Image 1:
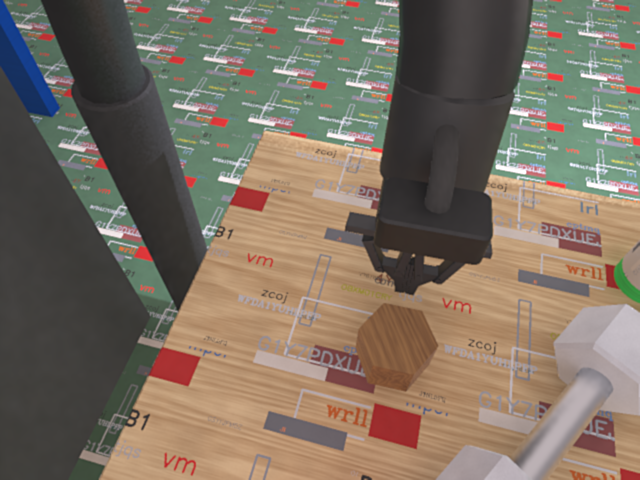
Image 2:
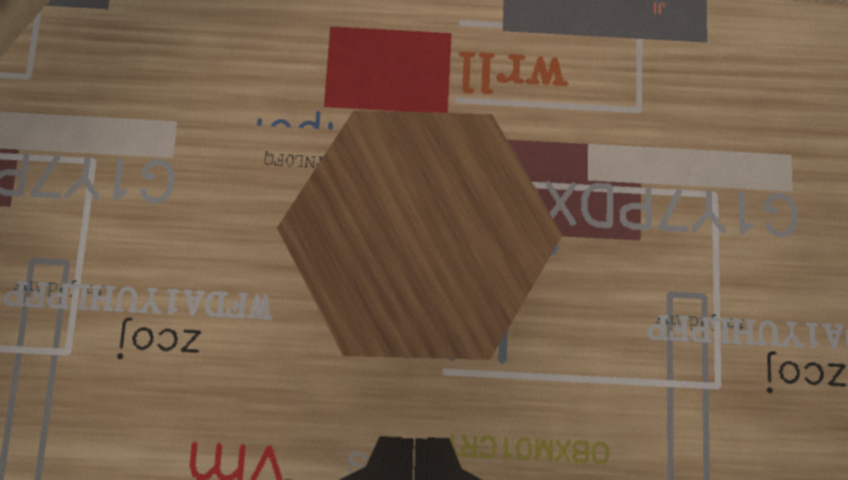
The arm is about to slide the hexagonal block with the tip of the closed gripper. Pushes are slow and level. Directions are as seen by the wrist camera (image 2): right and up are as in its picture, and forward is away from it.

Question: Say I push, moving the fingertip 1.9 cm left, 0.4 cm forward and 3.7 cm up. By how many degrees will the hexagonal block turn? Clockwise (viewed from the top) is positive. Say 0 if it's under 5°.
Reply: 20

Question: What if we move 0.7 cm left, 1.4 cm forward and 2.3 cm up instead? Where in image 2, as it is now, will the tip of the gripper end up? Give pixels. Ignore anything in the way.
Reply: (387, 342)

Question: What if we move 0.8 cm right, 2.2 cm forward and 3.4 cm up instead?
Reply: (447, 296)
